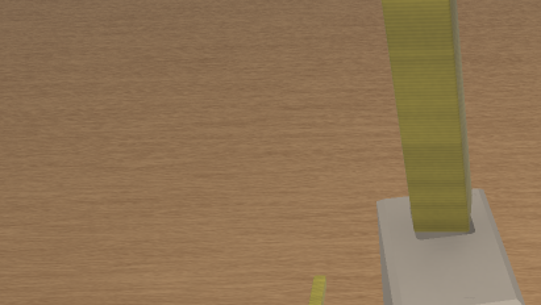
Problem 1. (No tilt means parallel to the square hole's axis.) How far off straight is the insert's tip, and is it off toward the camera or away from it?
7°, away from the camera
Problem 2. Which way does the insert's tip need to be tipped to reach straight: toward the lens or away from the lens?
Toward the lens, by 7°.
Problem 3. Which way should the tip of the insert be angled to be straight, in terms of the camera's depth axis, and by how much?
Toward the camera, 7°
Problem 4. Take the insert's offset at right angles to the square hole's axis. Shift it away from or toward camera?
Away
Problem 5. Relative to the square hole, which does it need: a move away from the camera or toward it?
away
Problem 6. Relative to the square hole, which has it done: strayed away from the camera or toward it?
toward
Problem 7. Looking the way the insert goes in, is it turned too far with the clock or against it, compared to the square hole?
With it
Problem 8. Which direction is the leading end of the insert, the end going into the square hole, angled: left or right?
right
